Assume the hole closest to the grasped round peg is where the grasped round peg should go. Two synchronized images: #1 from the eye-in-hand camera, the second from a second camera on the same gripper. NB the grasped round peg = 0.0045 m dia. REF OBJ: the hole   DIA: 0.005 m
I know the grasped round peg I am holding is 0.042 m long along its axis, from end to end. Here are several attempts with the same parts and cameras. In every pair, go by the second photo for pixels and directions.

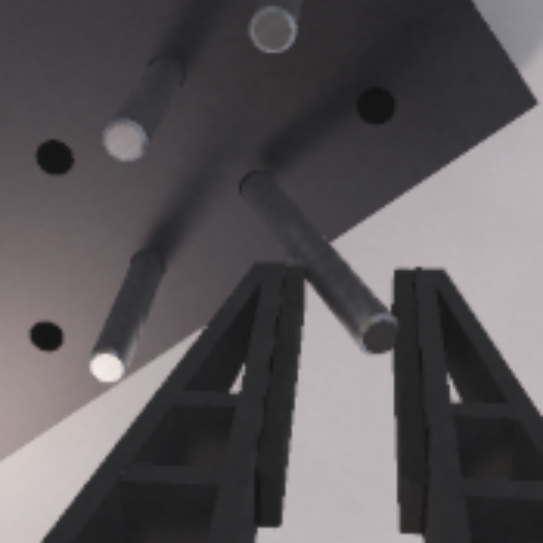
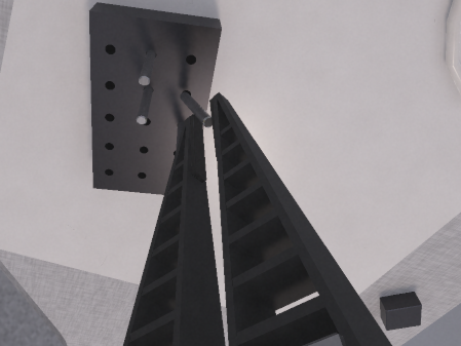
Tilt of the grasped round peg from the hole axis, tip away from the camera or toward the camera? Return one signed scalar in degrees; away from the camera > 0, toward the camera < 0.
+15
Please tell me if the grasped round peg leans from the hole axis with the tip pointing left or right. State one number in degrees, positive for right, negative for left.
-14
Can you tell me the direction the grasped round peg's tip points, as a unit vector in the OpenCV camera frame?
[-0.26, -0.29, 0.92]

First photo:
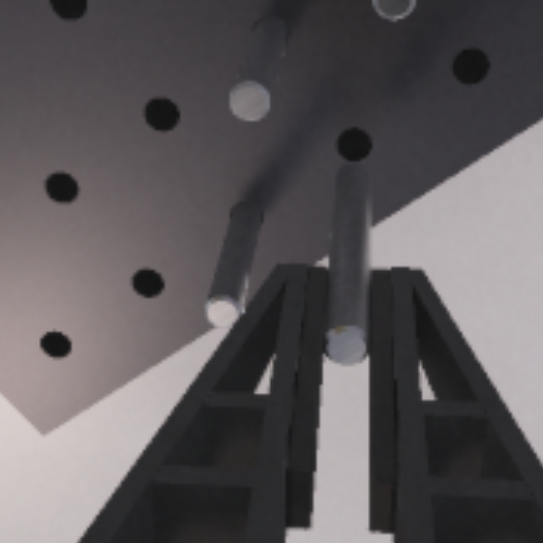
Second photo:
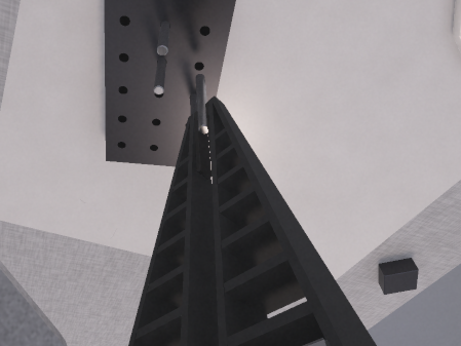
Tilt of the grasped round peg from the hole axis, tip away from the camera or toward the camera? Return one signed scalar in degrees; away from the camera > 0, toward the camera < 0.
0
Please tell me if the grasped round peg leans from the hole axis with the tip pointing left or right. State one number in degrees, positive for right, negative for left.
0
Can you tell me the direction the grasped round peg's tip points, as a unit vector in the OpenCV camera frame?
[-0.03, -0.57, 0.82]

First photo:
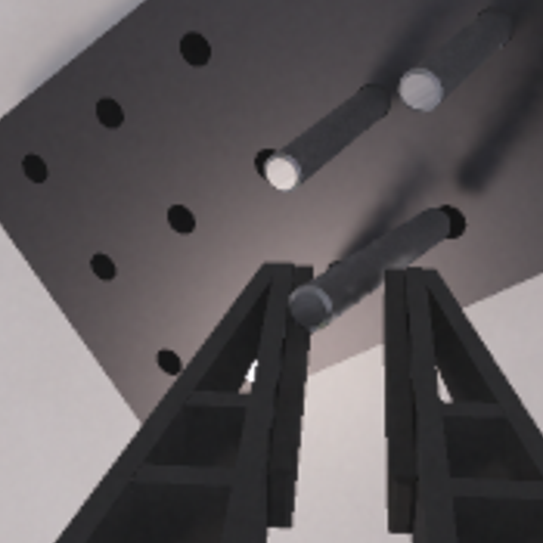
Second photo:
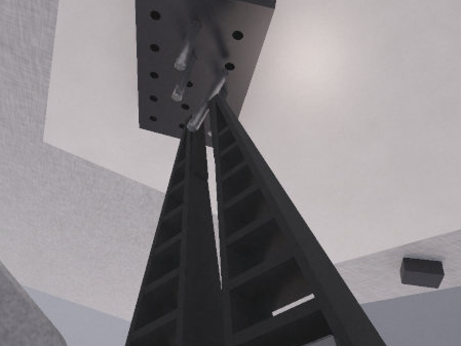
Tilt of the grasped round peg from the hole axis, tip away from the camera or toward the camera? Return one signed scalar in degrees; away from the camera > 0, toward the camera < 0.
+7
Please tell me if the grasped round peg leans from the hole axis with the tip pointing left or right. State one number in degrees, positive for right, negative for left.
+9
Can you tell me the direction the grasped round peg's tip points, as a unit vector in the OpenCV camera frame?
[0.36, -0.61, 0.70]
